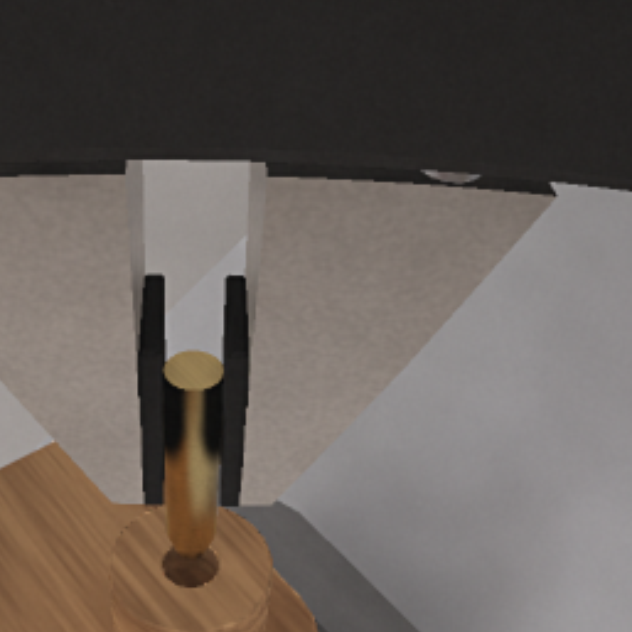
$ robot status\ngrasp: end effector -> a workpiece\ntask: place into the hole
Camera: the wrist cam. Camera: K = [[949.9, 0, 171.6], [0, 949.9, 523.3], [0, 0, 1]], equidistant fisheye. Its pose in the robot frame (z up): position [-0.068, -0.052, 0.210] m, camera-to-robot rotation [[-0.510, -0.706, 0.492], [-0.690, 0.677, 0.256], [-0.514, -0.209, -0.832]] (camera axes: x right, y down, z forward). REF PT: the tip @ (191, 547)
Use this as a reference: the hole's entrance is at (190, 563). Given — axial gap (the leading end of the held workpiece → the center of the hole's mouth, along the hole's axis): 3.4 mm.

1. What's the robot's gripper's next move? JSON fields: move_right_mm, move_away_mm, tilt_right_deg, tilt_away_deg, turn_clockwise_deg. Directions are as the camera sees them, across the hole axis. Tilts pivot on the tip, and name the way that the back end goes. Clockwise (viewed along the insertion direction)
{"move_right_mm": 0.0, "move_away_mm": 0.0, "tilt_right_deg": 0, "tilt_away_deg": 0, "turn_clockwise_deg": 0}
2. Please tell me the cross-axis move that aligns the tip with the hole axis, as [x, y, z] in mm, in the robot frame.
[0.0, 0.0, 0.0]
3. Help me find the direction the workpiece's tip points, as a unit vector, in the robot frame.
[-0.06, 0.62, -0.78]
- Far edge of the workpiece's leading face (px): (191, 536)
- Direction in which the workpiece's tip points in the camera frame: [0.01, 0.63, 0.78]
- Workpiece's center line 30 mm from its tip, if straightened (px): (193, 373)
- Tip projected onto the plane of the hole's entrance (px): (190, 563)
